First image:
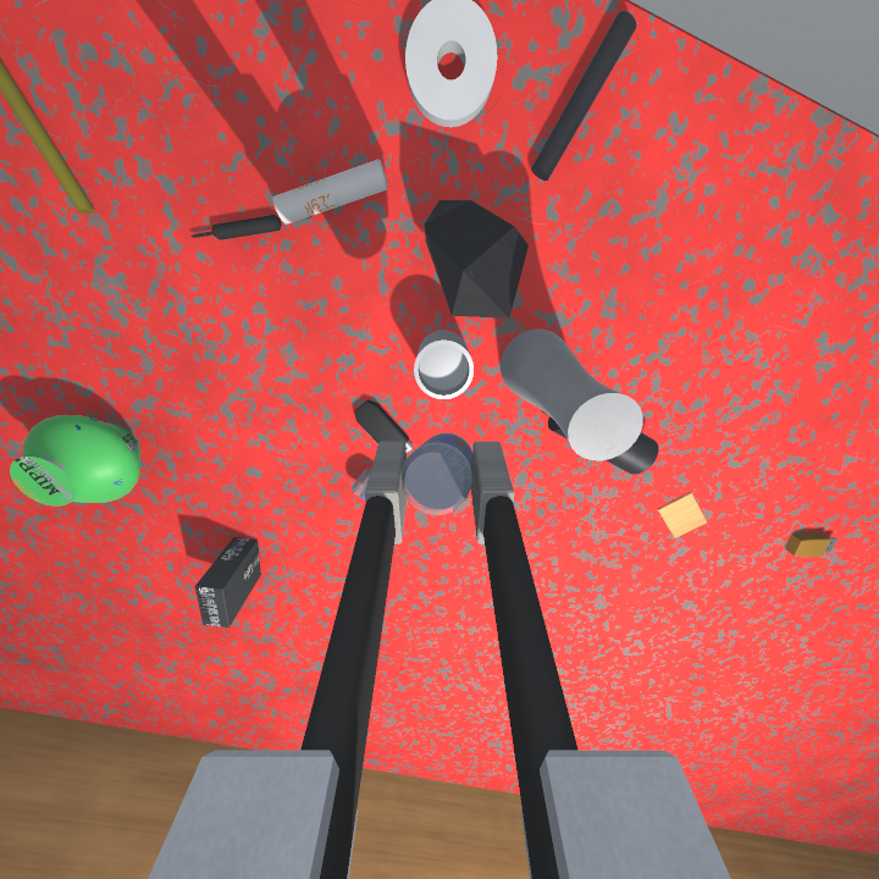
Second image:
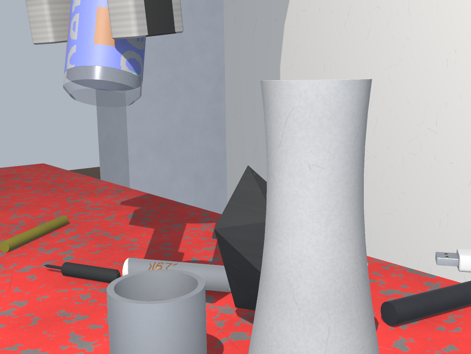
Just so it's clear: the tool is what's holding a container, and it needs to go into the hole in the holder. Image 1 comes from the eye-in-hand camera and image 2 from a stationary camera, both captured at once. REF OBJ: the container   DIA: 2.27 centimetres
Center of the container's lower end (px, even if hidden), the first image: (447, 459)
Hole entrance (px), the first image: (443, 370)
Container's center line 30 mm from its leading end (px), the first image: (438, 475)
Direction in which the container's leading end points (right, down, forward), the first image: [0.12, -0.12, 0.98]
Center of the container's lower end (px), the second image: (102, 98)
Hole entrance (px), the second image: (156, 285)
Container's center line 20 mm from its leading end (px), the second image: (107, 34)
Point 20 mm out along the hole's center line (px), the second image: (154, 229)
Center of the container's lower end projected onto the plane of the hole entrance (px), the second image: (113, 306)
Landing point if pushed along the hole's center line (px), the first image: (445, 407)
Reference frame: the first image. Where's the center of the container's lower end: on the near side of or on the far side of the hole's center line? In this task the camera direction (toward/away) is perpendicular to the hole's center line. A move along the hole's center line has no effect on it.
Far side
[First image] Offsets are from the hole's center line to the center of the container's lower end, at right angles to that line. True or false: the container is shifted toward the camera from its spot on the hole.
False
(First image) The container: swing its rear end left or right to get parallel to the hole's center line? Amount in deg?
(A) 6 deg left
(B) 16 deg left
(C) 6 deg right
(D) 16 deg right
C
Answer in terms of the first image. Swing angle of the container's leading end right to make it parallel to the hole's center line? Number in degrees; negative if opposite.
-6
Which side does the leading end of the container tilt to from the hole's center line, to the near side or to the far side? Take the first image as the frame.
Far side
